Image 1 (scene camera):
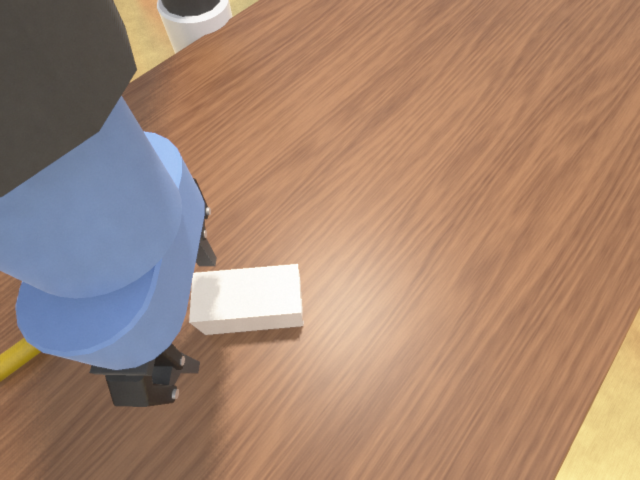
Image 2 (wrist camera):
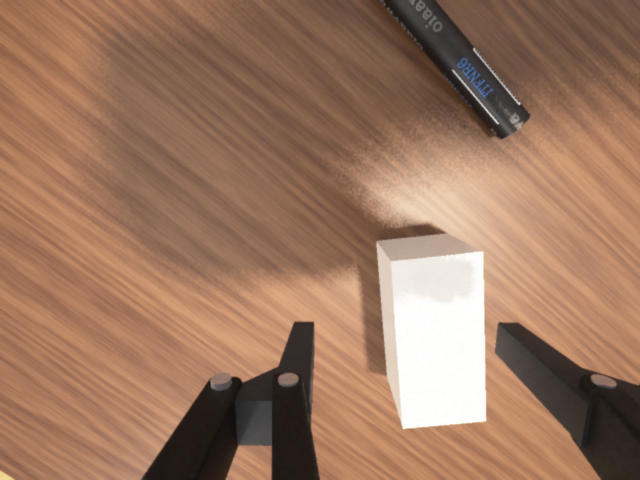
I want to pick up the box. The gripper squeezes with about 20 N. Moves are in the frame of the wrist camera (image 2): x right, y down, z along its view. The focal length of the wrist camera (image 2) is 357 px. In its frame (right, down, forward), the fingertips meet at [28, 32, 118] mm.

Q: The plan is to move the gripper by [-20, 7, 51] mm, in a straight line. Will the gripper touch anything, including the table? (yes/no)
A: yes

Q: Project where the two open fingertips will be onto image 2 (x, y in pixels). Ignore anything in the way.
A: [274, 323] and [401, 323]

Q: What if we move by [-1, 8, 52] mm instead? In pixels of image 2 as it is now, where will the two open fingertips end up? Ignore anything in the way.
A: [314, 323] and [440, 323]

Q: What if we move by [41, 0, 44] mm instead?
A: [405, 310] and [538, 311]
